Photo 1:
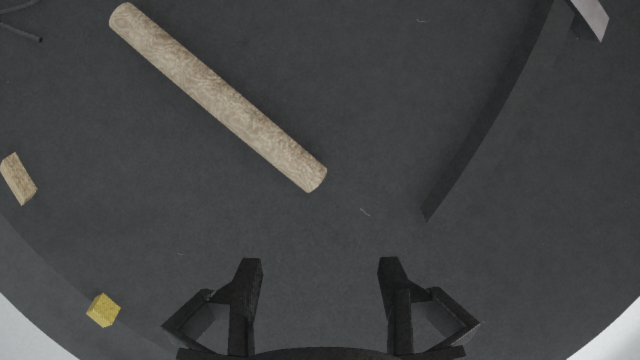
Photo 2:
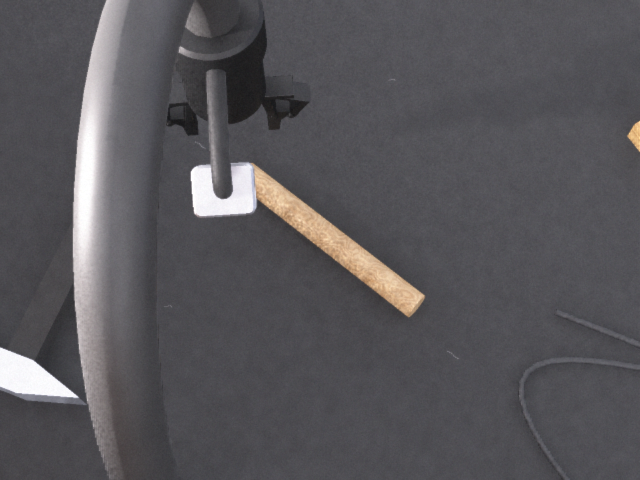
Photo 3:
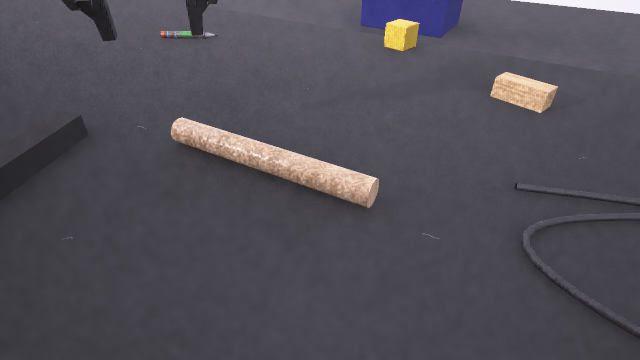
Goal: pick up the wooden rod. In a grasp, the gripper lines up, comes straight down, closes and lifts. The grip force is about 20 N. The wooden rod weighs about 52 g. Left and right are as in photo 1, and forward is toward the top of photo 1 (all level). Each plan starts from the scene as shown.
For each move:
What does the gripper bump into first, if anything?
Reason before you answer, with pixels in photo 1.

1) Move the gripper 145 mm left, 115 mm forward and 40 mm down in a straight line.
Path of the gripper's tip: (320, 267) to (82, 56)
Height above the table: 99 mm to 59 mm
Nothing is in the way.
Answer: Nothing

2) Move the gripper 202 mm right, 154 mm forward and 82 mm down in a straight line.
Path of the gripper's tip: (320, 267) to (567, 18)
Height above the table: 99 mm to 17 mm
After 247 mm, a finger hits the hammer at (594, 32).
Answer: The hammer

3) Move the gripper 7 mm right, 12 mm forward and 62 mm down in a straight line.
Path of the gripper's tip: (320, 267) to (329, 185)
Height above the table: 99 mm to 37 mm
Nothing is in the way.
Answer: Nothing
